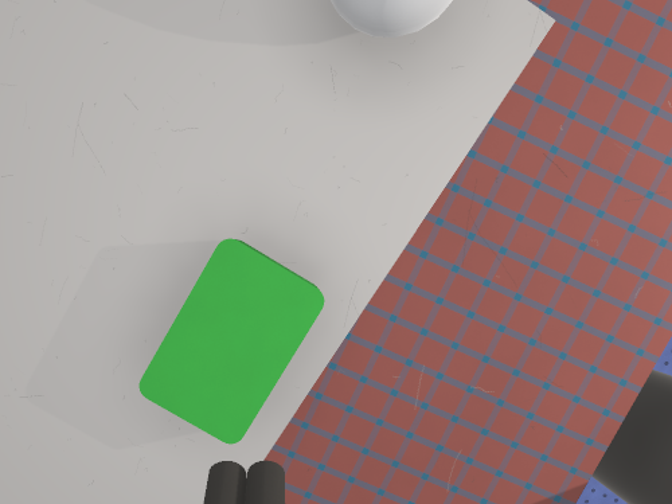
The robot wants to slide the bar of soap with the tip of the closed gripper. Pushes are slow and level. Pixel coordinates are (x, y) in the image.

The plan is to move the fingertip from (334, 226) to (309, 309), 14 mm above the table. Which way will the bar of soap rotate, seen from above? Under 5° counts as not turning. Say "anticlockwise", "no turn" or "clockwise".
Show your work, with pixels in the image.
In the image, it goes mostly down.
The center of mass is at (233, 339).
The push's line passes right of the center of mass.
Pushing down, right of the center of mass, turns it clockwise.
Answer: clockwise
